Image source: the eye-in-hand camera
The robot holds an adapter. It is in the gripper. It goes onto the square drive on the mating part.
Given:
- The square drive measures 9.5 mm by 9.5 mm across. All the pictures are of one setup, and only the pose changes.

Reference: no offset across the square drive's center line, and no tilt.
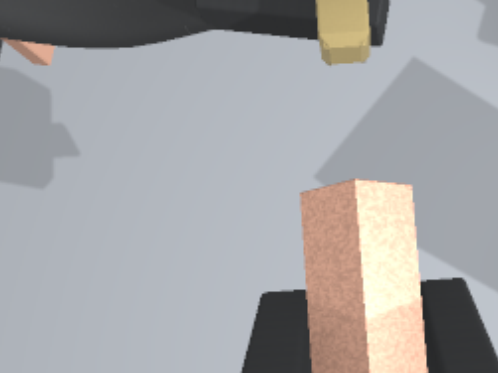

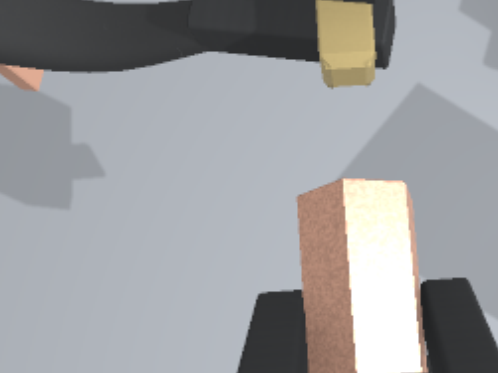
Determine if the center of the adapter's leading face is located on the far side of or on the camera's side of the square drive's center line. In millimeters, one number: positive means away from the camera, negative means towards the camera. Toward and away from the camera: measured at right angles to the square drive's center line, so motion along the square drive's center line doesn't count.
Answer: 9.9
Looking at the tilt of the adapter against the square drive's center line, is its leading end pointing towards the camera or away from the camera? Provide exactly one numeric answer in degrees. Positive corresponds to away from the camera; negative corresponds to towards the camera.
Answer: 0.0
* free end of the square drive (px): [349, 77]
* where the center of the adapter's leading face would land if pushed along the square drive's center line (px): [349, 104]
